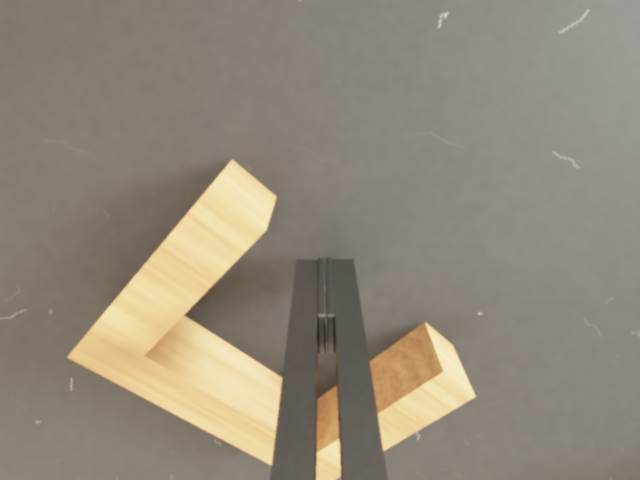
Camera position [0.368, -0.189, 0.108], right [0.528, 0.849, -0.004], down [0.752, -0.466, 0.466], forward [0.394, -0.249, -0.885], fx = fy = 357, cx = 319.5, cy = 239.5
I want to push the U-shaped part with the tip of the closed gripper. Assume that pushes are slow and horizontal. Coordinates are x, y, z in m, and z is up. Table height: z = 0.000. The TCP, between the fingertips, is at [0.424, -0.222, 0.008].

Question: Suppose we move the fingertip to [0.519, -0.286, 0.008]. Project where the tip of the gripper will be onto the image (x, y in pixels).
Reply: [315, 473]

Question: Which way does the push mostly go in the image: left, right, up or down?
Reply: down

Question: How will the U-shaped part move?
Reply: It slides, and turns clockwise by about 30° (seen from above).

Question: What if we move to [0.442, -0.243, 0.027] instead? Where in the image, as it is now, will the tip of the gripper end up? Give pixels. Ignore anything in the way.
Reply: [300, 376]

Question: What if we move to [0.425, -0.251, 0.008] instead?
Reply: [257, 313]

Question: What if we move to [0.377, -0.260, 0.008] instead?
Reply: [138, 219]

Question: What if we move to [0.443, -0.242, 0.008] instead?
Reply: [307, 334]

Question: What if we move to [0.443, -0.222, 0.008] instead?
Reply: [353, 312]
